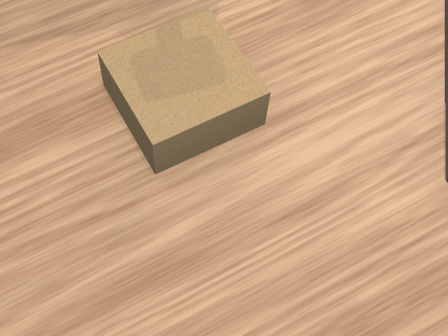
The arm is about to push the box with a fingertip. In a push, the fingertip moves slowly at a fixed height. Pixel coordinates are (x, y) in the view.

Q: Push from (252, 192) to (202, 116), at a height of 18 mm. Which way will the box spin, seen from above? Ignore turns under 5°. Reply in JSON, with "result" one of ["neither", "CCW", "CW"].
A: {"result": "neither"}
